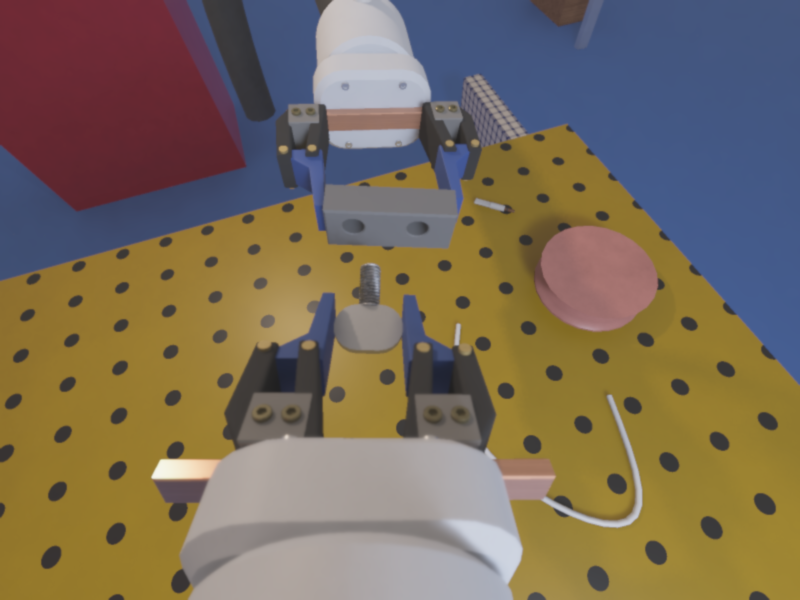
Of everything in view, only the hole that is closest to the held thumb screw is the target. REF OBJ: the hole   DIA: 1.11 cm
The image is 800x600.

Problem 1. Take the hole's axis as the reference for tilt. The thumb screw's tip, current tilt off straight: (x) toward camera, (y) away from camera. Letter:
x
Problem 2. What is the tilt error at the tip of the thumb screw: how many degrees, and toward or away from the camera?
5.9° toward the camera
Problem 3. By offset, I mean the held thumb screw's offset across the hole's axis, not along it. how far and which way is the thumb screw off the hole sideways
9.3 mm right
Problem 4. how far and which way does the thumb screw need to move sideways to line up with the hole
9.3 mm left
